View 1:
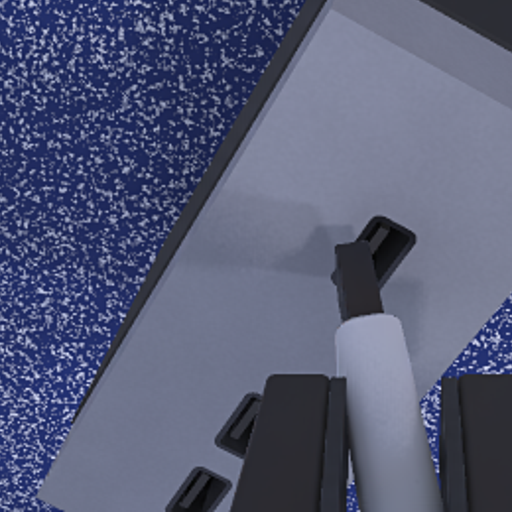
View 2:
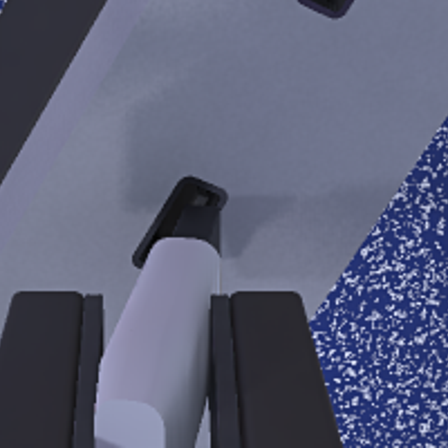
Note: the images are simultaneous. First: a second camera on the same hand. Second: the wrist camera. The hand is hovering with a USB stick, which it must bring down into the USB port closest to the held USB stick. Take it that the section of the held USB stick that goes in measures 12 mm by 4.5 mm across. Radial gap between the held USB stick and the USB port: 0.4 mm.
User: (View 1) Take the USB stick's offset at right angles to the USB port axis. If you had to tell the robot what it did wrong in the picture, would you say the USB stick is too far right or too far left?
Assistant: I'd say it's too far left.
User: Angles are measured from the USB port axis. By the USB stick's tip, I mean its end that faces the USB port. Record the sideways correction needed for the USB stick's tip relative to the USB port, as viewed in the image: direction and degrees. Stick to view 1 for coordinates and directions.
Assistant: Right, 21°
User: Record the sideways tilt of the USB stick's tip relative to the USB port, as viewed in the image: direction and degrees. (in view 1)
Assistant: Left, 21°
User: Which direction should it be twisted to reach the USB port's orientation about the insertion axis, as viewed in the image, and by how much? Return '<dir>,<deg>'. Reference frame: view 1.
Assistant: clockwise,29
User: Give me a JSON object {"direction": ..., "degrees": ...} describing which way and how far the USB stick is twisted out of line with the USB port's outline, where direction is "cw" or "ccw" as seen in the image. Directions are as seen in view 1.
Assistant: {"direction": "ccw", "degrees": 29}
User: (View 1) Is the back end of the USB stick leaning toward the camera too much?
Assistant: No
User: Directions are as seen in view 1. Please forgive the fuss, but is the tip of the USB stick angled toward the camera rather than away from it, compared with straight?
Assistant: Yes
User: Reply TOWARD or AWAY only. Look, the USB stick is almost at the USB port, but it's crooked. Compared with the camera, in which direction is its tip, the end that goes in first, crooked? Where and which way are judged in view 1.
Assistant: TOWARD
